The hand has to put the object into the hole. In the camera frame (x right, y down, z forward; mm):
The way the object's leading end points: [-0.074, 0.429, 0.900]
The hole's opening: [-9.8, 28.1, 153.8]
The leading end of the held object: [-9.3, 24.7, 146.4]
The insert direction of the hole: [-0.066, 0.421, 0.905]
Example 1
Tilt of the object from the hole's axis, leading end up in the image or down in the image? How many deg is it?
0.5° down
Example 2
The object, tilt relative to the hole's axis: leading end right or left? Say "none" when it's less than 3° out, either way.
none
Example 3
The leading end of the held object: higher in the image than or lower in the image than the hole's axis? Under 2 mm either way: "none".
none
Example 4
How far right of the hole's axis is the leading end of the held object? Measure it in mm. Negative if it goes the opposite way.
0.0
